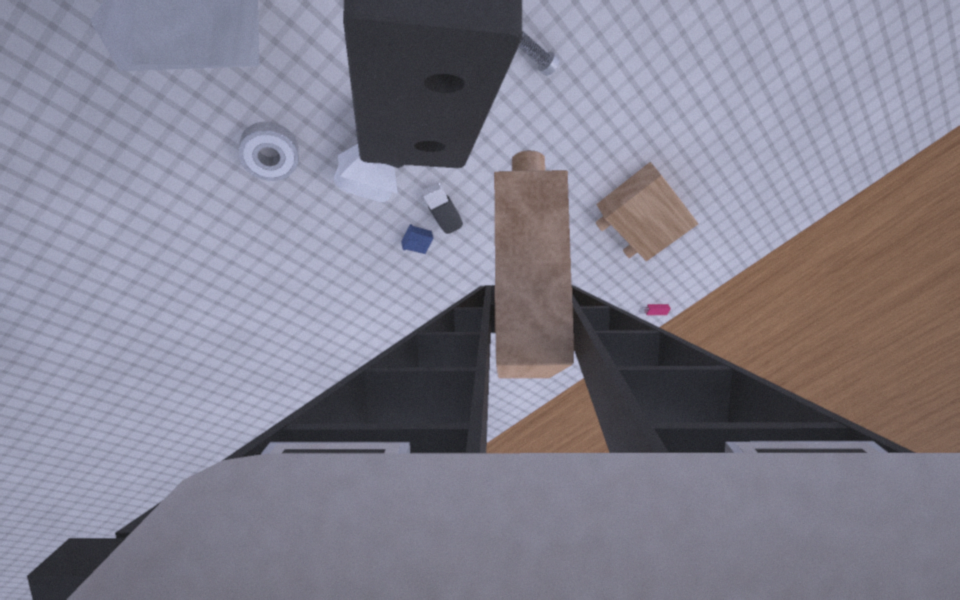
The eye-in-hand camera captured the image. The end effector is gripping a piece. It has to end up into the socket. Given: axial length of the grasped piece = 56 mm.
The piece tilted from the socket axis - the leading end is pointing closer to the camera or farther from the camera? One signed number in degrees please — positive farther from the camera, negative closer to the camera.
5.5
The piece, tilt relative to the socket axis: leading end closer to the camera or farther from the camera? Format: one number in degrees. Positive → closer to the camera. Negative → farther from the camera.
-5.5
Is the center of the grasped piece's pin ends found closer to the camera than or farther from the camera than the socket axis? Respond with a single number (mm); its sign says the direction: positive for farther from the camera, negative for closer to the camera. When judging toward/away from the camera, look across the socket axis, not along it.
20.9
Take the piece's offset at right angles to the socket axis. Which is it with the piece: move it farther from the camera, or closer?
Move it closer to the camera, 20.9 mm.
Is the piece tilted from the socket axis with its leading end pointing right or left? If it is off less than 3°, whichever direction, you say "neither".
neither
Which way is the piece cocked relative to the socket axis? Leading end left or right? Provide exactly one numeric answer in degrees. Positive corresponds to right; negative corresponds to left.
-0.8
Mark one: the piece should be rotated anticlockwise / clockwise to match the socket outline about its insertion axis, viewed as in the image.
clockwise
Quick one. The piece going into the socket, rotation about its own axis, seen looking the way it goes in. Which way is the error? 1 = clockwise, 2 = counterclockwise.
2
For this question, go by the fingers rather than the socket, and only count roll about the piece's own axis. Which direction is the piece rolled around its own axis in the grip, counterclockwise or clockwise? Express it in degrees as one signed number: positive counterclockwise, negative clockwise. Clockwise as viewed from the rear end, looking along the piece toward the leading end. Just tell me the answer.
0.0
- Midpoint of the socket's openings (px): (436,119)
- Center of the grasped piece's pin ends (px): (525,186)
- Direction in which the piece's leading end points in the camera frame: [0.00, -0.98, 0.18]
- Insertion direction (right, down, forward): [0.01, -1.00, 0.09]
